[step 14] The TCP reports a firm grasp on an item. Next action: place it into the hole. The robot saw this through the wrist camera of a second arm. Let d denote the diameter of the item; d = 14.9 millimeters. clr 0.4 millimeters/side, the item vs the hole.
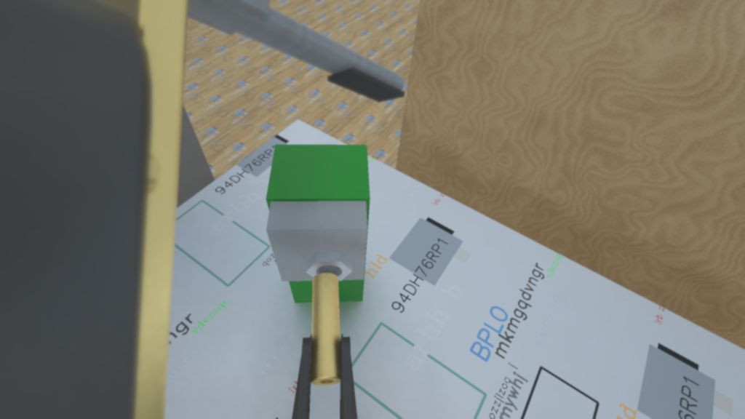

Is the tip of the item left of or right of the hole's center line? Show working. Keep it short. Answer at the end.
Tip at (325, 279), hole at (329, 271)
Gap along the axis ≈ 5.4 mm
Pushed straight in, it lands at (325, 271)
Its miss has a component of 3.6 px left
Scale that way ≈ 1.68 px/mm
Offset = 3.6 / 1.68 = 2.1 mm
Final answer: left
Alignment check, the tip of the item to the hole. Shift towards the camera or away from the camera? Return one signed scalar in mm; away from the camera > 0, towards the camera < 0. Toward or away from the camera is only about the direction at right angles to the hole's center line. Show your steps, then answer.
Tip at (325, 279), hole at (329, 271)
Gap along the axis ≈ 5.4 mm
Pushed straight in, it lands at (325, 271)
Its miss has a component of 0.7 px towards the camera
Scale that way ≈ 0.81 px/mm
Offset = 0.7 / 0.81 = 0.9 mm
Final answer: 0.9
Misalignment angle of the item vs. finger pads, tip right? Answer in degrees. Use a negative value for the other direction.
-2
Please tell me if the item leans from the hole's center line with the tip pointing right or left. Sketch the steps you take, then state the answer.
Tip at (325, 279)
50 mm back along its center line: (326, 368)
If it were straight, that would be at (322, 368)
The difference has a component of 3.9 px right
At about 2.01 px/mm, that's 3.9 / 2.01 = 1.9 mm
Its back end leans asin(1.9 / 50) = 2° that way, so its tip points left
Final answer: left
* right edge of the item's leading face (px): (338, 278)
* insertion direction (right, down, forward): [-0.05, -0.78, 0.62]
